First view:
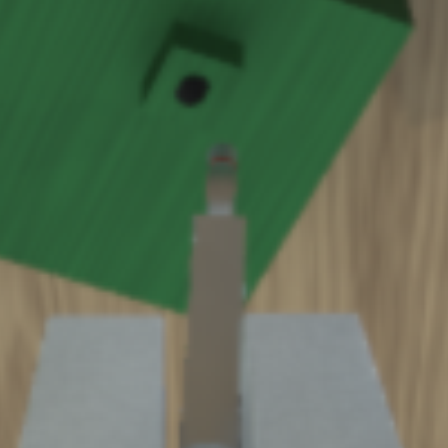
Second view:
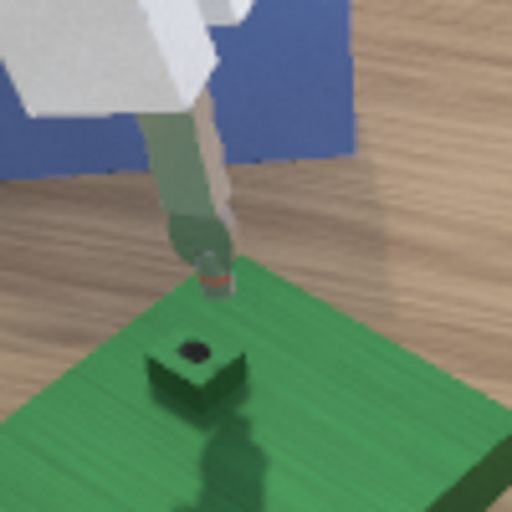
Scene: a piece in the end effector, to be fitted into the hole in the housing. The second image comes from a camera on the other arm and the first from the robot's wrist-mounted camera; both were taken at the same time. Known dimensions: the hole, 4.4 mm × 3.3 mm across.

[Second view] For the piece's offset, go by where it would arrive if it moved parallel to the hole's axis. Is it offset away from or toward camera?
Away

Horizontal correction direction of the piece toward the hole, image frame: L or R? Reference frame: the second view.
L

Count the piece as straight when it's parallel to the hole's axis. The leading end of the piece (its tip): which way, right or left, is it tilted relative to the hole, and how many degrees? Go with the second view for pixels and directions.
Right, 5.6°

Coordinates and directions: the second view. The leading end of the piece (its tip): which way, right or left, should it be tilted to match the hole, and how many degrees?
Left, 5.6°
